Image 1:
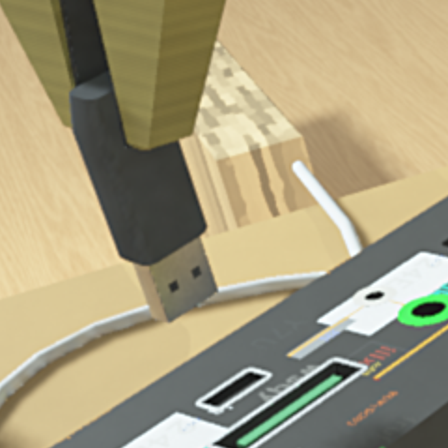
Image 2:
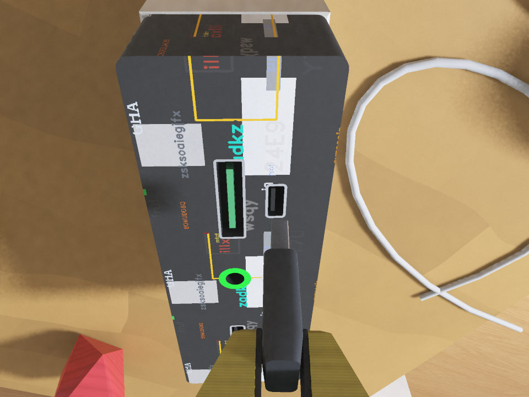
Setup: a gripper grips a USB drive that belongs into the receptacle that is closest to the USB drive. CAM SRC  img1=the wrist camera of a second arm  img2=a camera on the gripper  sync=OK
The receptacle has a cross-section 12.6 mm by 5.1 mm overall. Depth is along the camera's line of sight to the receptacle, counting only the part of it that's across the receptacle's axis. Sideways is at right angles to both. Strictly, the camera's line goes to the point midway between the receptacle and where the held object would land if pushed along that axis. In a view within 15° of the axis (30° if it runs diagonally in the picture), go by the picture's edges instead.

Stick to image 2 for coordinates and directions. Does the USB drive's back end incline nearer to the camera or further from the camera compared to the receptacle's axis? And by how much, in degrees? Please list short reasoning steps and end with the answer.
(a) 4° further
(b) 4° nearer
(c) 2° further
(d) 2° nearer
Leading end at x=279, y=235
30 mm back along its center line: x=281, y=329
If it were straight, that would be at x=287, y=331
The difference has a component of 2.8 px nearer to the camera
At about 2.51 px/mm, that's 2.8 / 2.51 = 1.1 mm
Its back end leans asin(1.1 / 30) = 2° that way, so its leading end points further from the camera
=> d
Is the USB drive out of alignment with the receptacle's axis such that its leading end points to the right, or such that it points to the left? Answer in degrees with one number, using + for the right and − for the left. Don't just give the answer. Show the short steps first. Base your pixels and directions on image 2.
Leading end at x=279, y=235
30 mm back along its center line: x=281, y=329
If it were straight, that would be at x=287, y=331
The difference has a component of 6.3 px to the left
At about 4.51 px/mm, that's 6.3 / 4.51 = 1.4 mm
Its back end leans asin(1.4 / 30) = 3° that way, so its leading end points to the right
=> 3
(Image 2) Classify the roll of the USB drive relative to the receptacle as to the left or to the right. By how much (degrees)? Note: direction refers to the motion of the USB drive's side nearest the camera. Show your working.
Across its leading end, its midline runs from x=270, y=235 to x=287, y=236
Matched to the receptacle, that would run from x=270, y=235 to x=287, y=236
So it's rolled about 0°
=> 0°
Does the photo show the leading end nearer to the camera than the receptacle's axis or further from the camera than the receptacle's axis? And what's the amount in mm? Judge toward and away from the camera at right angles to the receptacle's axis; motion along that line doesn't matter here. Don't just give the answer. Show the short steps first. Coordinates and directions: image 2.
Image 2: leading end at x=279, y=235, receptacle at x=275, y=201
Image 1: leading end at x=186, y=305, receptacle at x=234, y=389
Let g be the gap along the axis, d the offset away from image 2's camera, and s the offset to the right in image 2
s ≈ 0.0 mm
In image 2 it looks 9.6 mm out along the axis: 0.65 g + 0.76 d = 9.6
In image 1 it looks -3.0 mm across the axis (right is positive): 0.76 d - 0.65 s = -3.0
Solving: g = 19.4 mm, d = -3.9 mm
=> 3.9 mm nearer
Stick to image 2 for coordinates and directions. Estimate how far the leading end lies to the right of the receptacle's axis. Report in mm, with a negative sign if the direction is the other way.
0.0
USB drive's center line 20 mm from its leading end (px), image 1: x=149, y=201
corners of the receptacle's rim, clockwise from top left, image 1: x=199, y=403, x=249, y=370, x=268, y=375, x=218, y=408
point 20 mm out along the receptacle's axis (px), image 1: x=200, y=291
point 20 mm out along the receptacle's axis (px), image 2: x=280, y=247
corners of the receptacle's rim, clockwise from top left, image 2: x=268, y=186, x=284, y=186, x=282, y=215, x=267, y=216
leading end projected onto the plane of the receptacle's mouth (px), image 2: x=275, y=191
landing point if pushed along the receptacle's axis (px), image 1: x=219, y=400
